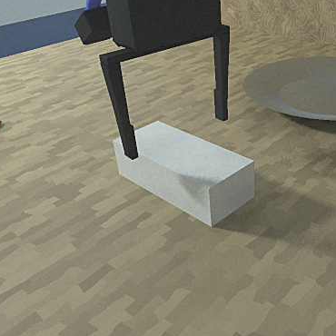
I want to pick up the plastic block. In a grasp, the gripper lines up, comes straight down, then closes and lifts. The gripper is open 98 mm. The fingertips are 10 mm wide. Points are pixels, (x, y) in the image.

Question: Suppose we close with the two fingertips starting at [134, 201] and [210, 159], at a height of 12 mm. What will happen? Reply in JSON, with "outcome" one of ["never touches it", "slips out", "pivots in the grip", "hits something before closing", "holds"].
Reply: {"outcome": "holds"}
